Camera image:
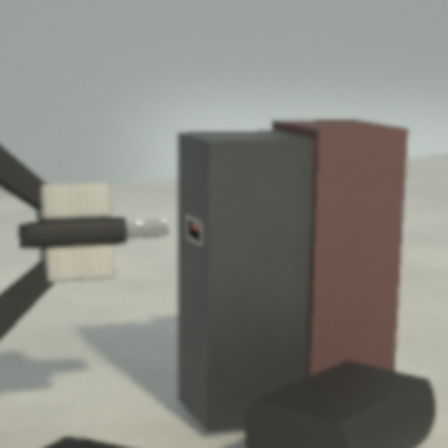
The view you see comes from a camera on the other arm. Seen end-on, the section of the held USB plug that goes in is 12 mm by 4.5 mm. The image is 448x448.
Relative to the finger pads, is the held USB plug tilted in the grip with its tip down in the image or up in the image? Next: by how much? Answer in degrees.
0°
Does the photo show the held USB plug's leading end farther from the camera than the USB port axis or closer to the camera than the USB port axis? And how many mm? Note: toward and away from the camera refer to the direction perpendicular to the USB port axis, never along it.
Can't tell exactly from this view: probably between 3.0 mm closer and 7.0 mm farther. I'd look again from closer, or from another side.
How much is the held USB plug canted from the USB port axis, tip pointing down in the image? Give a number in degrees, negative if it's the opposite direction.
0
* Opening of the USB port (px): (193, 230)
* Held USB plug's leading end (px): (161, 229)
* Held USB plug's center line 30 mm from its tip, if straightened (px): (56, 234)
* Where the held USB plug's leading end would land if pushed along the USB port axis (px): (193, 227)
